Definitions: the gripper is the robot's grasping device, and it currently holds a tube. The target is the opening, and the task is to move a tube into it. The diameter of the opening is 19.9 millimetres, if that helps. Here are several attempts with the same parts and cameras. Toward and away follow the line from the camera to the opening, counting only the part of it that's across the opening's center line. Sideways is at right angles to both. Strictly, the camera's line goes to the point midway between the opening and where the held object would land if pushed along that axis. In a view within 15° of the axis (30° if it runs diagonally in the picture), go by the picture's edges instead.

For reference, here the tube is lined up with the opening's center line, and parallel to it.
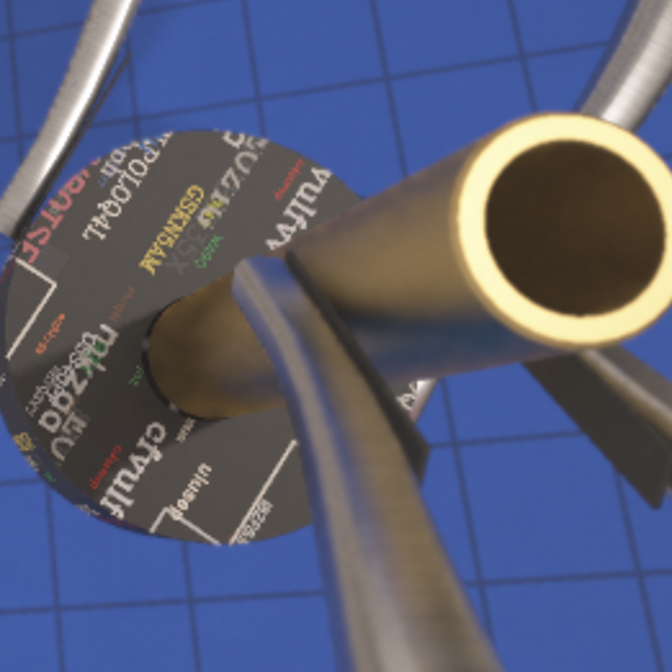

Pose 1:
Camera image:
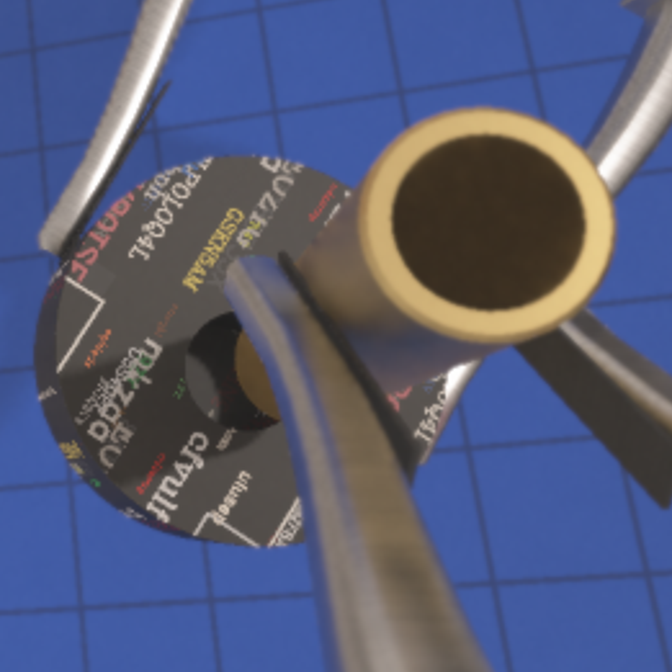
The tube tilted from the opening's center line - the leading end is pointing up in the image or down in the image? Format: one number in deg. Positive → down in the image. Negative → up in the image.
3.7
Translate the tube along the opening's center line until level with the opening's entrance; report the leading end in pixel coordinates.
[264, 371]

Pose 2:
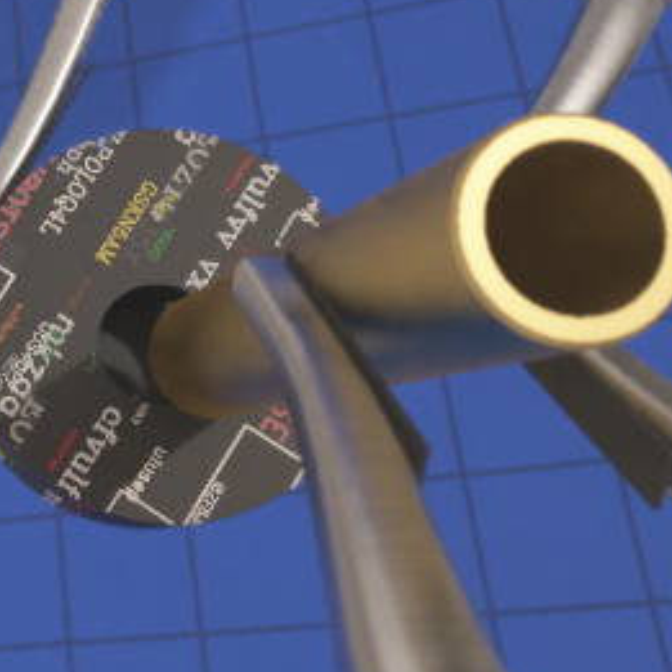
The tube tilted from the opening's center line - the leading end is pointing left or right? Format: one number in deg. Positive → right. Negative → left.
-2.1
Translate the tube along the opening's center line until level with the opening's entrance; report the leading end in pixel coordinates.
[196, 365]

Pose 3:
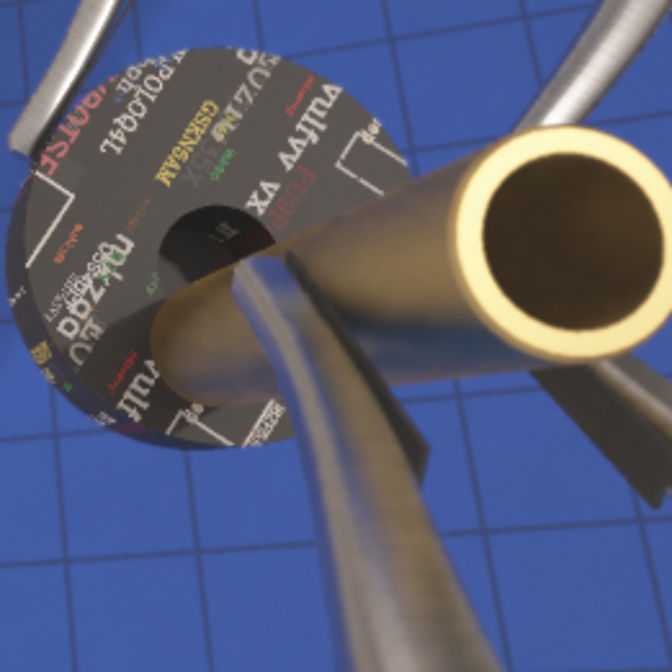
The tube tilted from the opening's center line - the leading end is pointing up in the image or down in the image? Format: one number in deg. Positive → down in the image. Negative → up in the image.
-1.3
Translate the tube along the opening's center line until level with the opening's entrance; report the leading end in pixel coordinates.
[201, 347]

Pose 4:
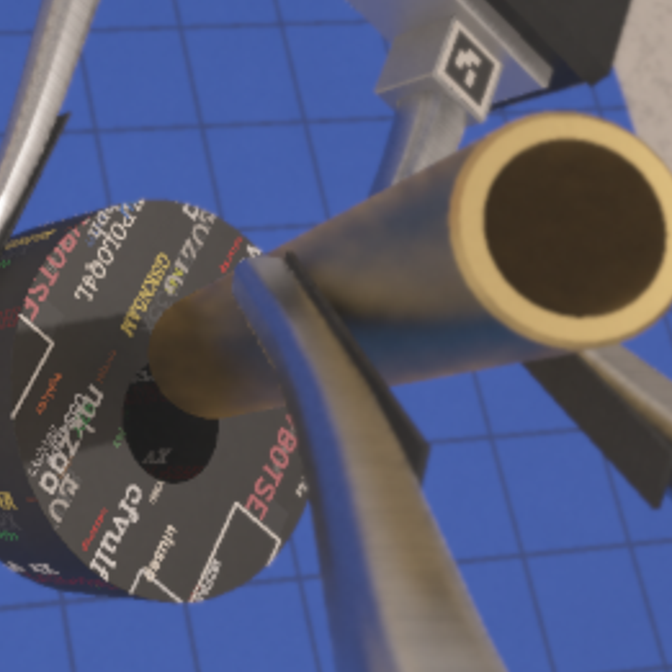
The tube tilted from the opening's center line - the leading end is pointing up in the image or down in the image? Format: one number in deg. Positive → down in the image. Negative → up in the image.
2.8
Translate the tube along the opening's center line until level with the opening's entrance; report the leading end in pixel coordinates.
[157, 361]

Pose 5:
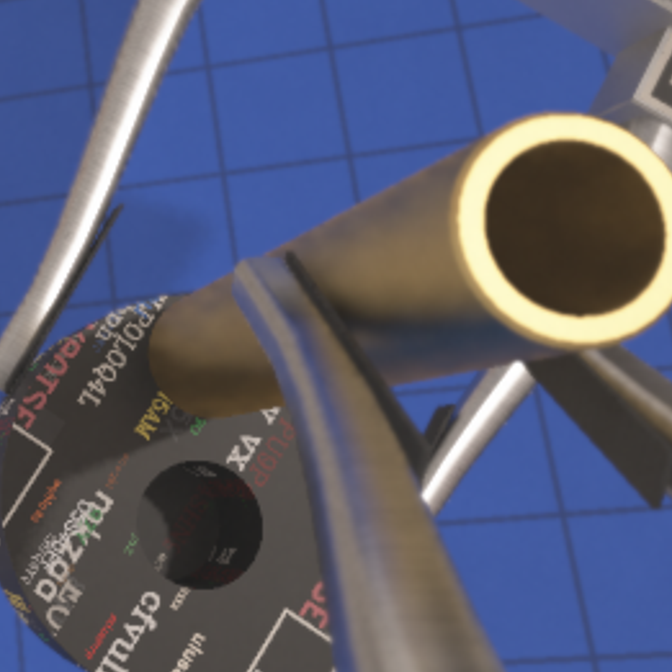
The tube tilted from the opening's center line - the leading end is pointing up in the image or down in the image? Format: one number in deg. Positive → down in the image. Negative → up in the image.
0.5
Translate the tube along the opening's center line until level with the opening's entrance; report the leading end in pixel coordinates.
[194, 360]

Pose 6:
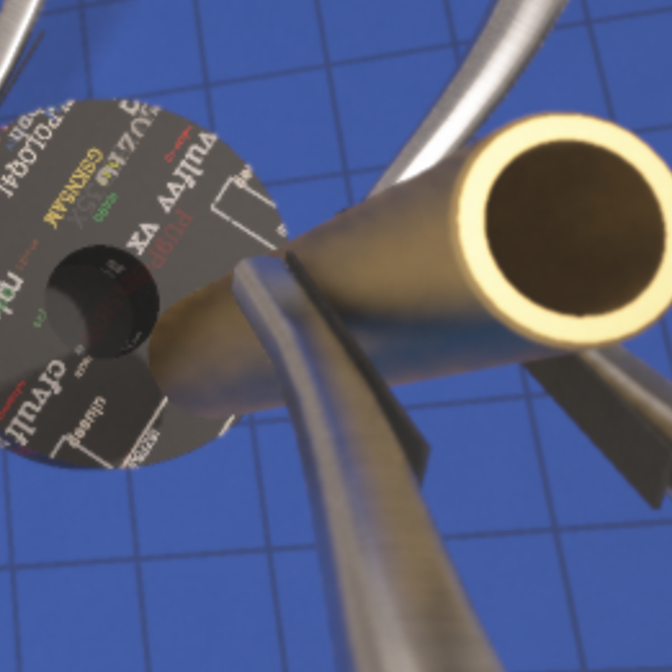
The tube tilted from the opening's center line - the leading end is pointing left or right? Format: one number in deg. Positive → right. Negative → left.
0.0
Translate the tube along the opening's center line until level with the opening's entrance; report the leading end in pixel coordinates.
[169, 370]

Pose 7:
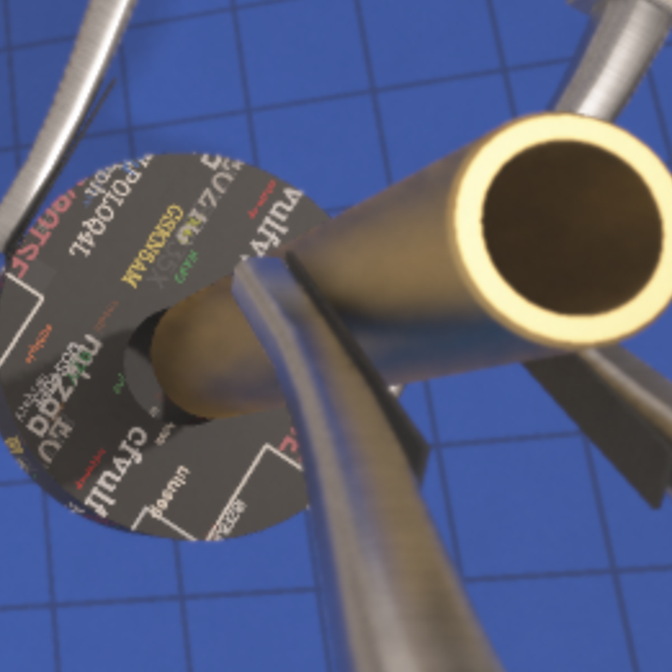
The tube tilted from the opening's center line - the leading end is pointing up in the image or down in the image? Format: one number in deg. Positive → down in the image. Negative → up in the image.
0.1
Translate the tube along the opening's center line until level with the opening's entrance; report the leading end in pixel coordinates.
[184, 365]
